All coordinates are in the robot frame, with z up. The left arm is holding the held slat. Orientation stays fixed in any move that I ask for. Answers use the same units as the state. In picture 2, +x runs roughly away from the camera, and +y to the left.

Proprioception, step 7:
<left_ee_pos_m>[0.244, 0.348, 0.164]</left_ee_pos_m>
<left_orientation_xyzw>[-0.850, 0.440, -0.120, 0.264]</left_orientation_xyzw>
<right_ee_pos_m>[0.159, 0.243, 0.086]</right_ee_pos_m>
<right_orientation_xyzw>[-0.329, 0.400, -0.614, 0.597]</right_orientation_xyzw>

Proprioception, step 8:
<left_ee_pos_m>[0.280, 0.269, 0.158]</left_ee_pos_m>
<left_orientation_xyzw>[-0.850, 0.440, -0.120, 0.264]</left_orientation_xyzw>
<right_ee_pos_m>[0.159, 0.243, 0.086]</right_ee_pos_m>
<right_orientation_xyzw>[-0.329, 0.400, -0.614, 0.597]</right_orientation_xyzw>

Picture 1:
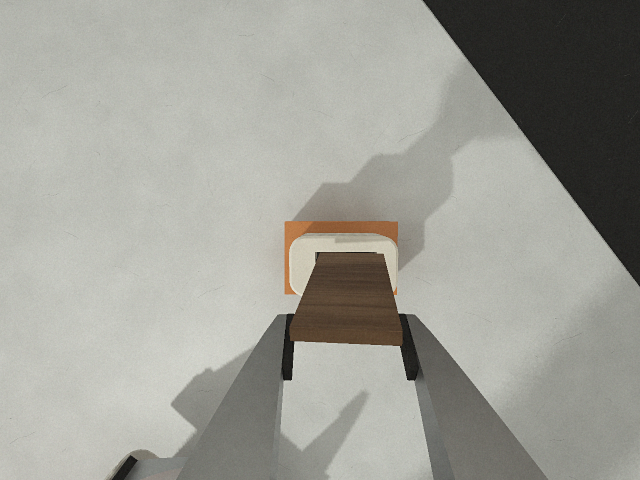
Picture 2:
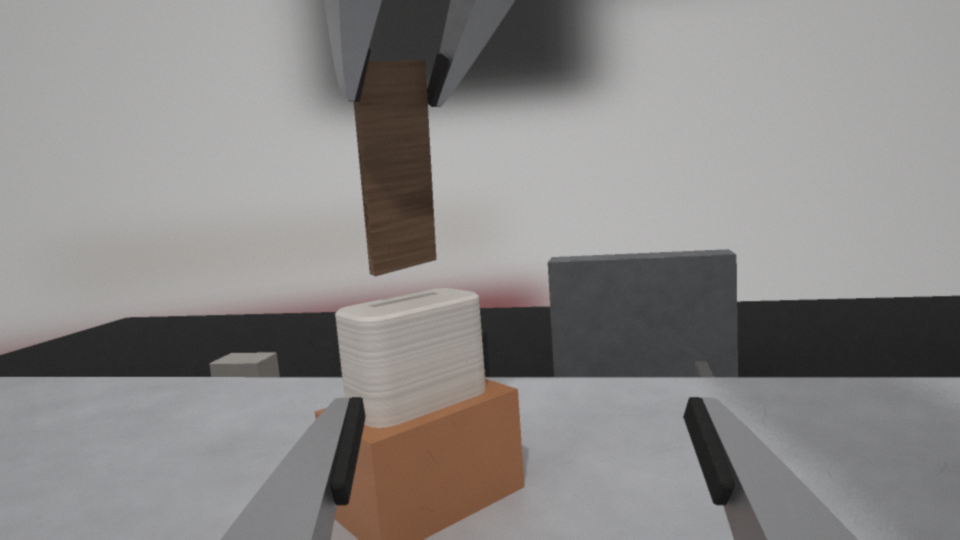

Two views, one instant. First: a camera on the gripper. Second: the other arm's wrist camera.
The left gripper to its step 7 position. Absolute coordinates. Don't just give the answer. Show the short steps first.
Now at [0.280, 0.269, 0.158]
Move by [-0.036, 0.079, 0.006]
x: 0.280 - 0.036 = 0.244
y: 0.269 + 0.079 = 0.348
z: 0.158 + 0.006 = 0.164
Answer: [0.244, 0.348, 0.164]
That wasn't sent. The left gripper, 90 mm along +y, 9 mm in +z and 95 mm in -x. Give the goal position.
[0.185, 0.359, 0.167]
